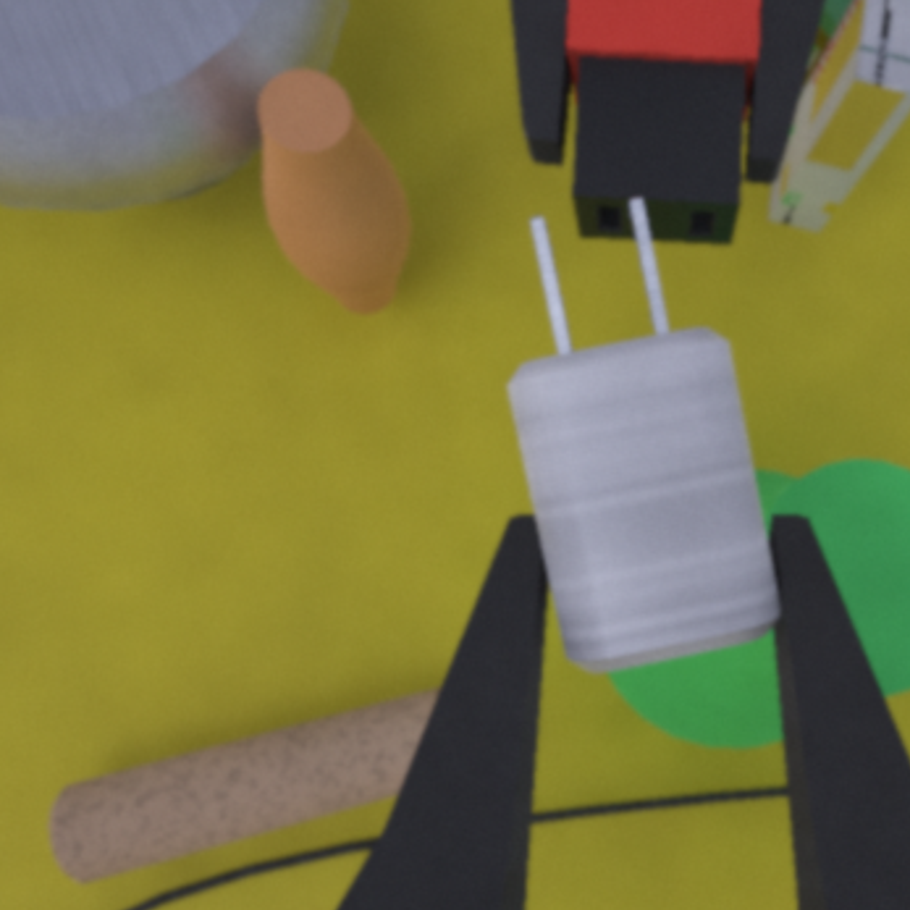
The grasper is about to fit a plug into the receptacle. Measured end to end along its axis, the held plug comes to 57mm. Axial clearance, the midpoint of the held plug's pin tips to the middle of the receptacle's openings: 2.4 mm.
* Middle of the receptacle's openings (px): (656, 221)
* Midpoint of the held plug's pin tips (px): (587, 212)
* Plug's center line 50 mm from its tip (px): (664, 588)
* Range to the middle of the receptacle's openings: 14.0 cm
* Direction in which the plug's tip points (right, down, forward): [-0.20, -0.98, -0.09]
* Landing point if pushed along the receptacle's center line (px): (588, 194)
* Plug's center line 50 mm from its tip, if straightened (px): (567, 600)

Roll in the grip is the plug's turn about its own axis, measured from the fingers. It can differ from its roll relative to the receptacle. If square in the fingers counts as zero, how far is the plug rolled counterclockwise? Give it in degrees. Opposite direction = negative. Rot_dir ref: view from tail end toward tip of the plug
-1

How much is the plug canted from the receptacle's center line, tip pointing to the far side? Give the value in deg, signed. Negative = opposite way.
-10

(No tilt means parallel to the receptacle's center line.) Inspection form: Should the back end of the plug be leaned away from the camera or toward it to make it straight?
The back end should be leaned 10° toward the camera.

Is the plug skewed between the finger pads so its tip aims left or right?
Left

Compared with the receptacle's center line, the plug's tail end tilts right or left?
Right

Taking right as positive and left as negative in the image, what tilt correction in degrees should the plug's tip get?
14°

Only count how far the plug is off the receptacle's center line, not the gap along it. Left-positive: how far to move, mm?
-9.2 mm

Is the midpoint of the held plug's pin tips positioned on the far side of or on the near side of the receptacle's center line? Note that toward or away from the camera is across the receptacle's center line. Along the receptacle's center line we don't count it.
Near side
